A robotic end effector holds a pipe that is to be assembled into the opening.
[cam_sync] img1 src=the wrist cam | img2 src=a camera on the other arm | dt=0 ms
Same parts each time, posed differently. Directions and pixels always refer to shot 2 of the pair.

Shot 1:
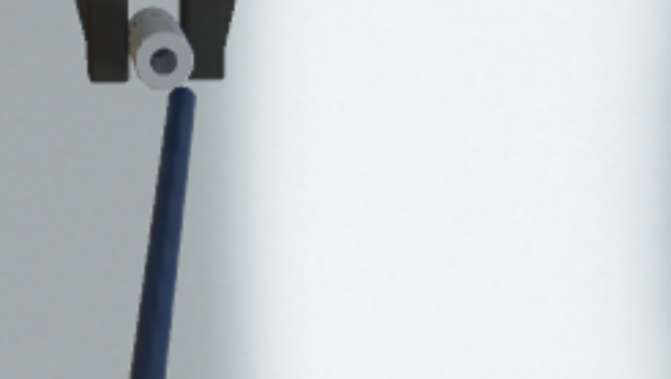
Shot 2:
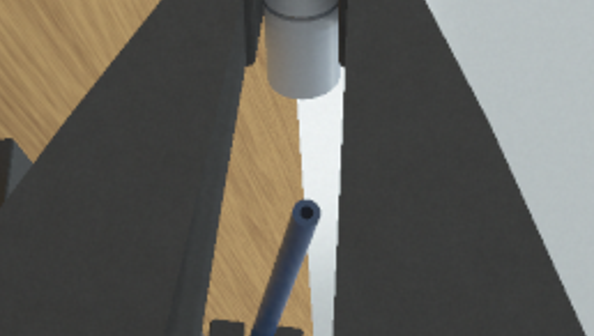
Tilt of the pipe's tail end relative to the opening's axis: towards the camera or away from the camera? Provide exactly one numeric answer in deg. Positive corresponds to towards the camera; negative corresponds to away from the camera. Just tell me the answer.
-19

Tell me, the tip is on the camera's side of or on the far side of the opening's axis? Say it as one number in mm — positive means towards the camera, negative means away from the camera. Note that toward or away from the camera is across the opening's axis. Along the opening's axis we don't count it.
1.2

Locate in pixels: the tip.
(306, 212)

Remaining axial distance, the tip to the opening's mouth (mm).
36.5 mm

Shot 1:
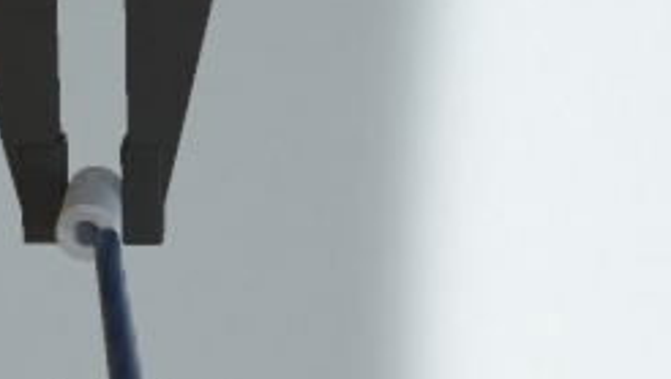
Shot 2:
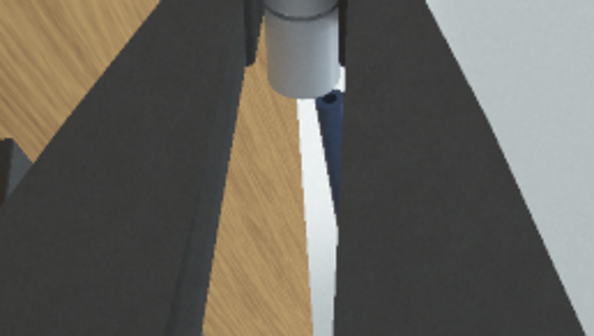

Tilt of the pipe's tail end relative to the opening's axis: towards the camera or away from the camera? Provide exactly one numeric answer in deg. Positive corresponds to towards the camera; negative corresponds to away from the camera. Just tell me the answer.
3

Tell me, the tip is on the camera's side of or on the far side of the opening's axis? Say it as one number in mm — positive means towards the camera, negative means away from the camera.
0.9

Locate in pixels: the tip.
(329, 98)

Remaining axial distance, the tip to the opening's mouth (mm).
5.2 mm

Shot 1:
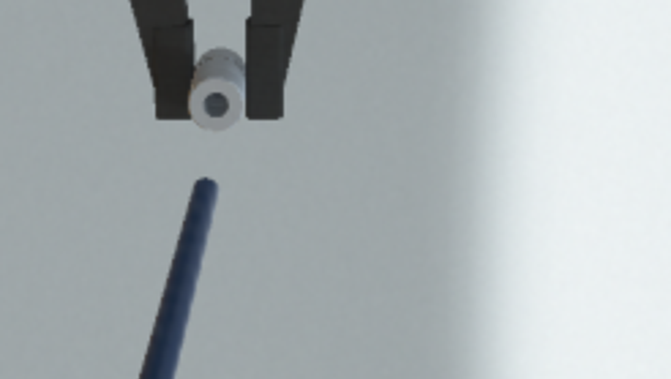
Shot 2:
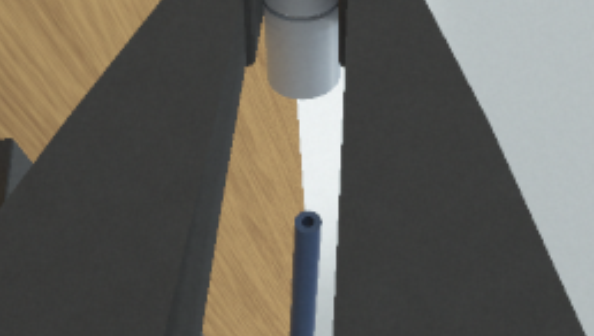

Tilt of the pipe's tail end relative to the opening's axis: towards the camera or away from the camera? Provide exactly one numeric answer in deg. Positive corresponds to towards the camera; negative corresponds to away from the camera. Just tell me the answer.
-3

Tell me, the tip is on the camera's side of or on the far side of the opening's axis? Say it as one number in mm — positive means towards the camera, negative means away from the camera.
-4.7

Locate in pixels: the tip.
(308, 221)

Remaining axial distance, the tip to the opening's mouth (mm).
46.2 mm
